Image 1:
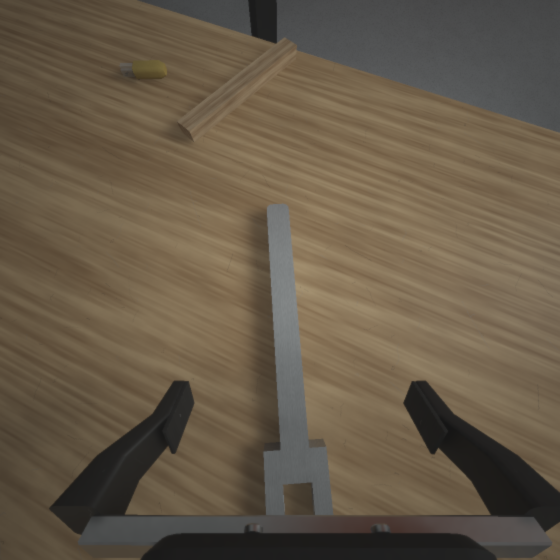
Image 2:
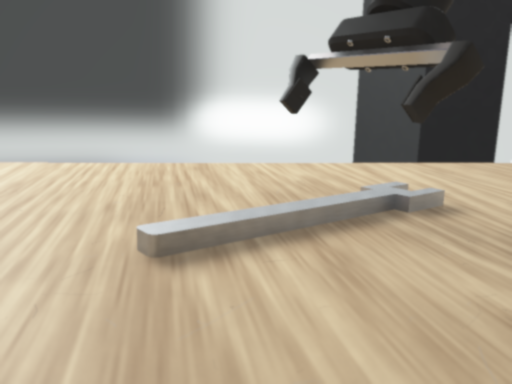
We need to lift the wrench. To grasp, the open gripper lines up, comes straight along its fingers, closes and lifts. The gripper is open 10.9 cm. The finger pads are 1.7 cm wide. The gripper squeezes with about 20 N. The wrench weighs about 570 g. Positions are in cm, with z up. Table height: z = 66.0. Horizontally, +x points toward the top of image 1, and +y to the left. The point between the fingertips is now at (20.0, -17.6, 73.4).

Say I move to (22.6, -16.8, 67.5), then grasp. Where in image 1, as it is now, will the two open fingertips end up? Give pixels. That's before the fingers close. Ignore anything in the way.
(215, 336) and (350, 336)

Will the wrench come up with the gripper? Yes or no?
Yes

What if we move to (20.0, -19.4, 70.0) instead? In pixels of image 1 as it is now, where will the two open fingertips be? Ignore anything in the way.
(240, 378) and (404, 378)

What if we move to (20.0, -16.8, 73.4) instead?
(178, 391) and (392, 392)
